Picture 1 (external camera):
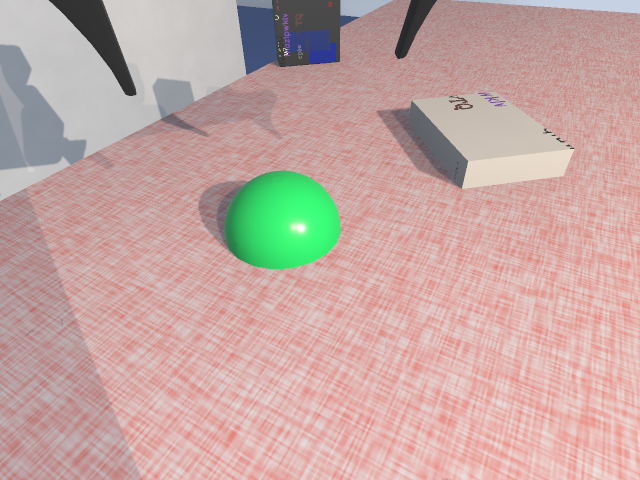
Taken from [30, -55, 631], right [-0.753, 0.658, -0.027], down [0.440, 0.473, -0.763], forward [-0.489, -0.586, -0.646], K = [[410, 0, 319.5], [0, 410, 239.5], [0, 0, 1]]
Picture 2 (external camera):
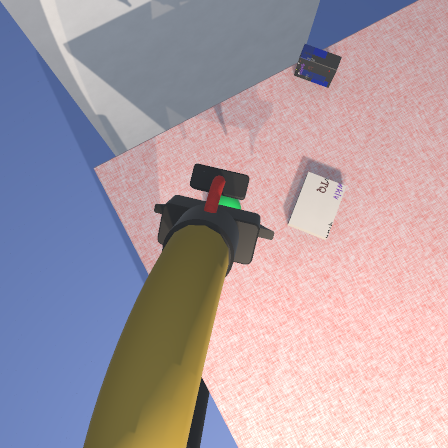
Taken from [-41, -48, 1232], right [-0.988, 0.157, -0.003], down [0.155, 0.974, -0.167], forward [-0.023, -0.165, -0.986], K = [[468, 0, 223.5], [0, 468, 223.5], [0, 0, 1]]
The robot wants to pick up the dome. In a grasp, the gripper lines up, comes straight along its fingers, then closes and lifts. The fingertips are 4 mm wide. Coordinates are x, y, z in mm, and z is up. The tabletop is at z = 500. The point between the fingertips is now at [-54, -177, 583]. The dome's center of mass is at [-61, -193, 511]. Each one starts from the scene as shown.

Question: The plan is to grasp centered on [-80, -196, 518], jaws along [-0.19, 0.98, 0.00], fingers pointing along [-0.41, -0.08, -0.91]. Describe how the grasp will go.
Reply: It slips out as the fingers close.

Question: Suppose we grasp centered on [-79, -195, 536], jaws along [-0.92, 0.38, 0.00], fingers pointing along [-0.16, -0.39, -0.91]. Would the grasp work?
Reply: No
